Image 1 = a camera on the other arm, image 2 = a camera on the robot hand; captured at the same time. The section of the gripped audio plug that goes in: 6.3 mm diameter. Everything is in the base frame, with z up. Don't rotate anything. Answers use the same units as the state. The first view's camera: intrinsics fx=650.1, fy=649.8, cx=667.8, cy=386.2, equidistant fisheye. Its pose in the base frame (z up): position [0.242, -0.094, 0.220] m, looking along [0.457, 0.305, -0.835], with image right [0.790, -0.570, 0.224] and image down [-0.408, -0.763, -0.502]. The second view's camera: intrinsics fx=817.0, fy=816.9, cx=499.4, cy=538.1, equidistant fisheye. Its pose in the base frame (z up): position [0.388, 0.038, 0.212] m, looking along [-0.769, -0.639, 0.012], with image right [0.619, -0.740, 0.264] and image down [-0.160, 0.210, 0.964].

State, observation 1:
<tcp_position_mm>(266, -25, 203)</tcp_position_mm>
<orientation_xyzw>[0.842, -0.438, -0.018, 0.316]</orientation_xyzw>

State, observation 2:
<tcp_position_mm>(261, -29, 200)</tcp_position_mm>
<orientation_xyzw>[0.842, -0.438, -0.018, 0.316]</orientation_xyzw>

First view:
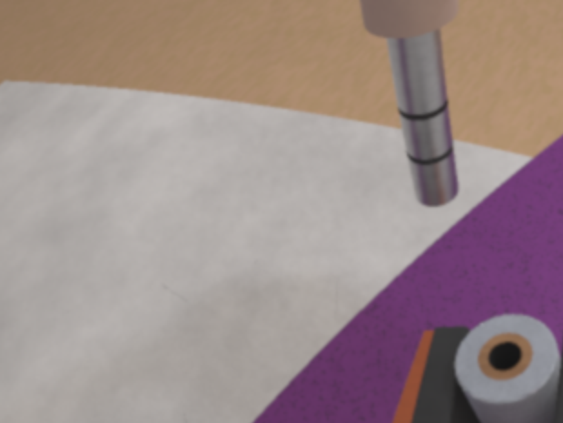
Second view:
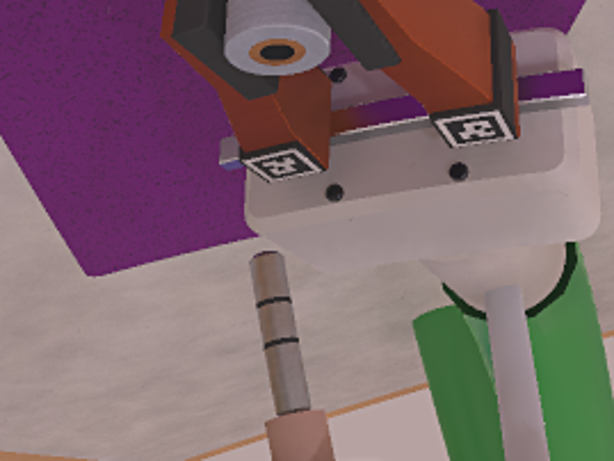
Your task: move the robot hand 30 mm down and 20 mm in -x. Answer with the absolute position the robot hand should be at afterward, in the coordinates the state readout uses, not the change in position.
(241, -29, 170)
